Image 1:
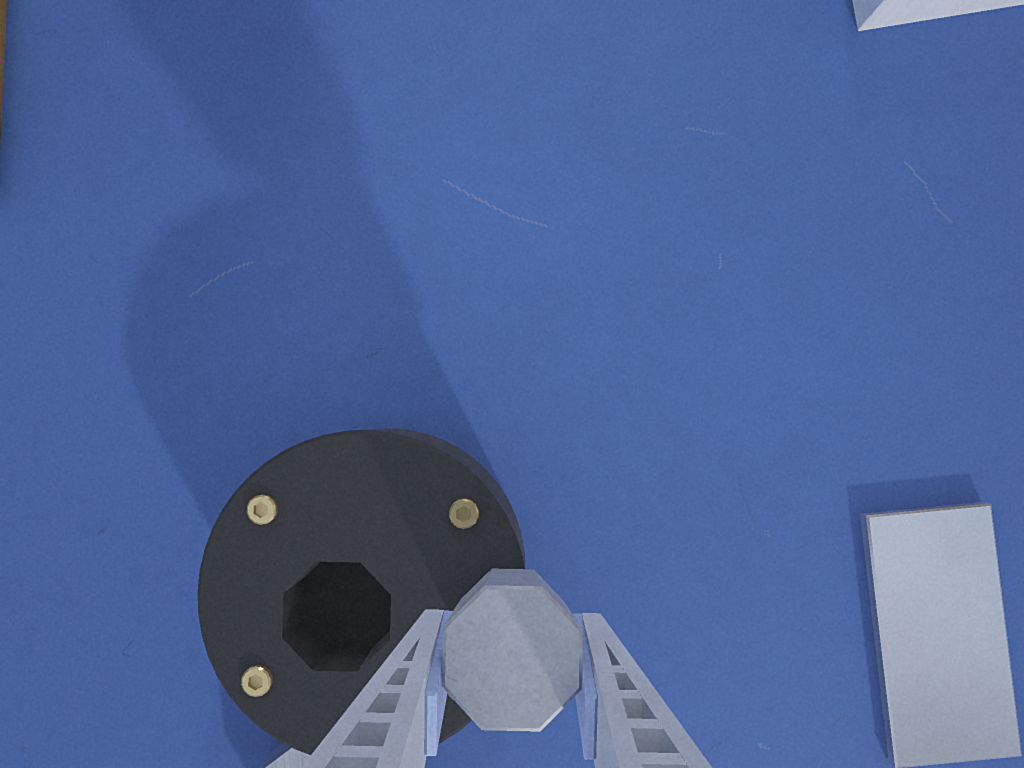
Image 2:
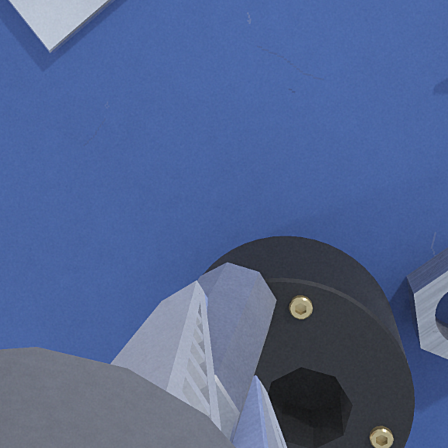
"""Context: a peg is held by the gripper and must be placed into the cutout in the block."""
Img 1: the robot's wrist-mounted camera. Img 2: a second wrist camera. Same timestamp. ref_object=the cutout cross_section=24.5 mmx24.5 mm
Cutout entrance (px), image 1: (336, 616)
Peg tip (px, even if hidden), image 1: (511, 620)
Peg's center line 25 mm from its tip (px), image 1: (512, 634)
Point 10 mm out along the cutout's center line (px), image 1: (327, 626)
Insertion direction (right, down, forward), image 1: [0.01, 0.04, 1.00]
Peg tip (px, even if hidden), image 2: (234, 301)
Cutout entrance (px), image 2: (307, 408)
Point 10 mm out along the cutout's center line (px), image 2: (307, 427)
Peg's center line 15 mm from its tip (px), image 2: (223, 325)
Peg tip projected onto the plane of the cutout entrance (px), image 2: (235, 297)
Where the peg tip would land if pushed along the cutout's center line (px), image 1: (512, 617)
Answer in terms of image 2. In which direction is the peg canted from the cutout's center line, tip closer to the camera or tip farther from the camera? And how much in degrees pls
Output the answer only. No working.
4° closer
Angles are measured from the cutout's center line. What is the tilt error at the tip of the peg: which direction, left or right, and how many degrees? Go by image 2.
Right, 5°
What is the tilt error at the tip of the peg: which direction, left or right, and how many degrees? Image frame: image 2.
Right, 5°
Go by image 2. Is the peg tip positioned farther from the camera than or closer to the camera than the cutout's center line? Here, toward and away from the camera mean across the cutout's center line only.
Closer
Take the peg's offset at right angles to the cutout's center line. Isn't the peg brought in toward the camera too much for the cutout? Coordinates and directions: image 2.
Yes
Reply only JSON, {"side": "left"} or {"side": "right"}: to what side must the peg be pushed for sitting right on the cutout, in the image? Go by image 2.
{"side": "right"}
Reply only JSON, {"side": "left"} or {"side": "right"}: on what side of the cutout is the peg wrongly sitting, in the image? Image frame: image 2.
{"side": "left"}
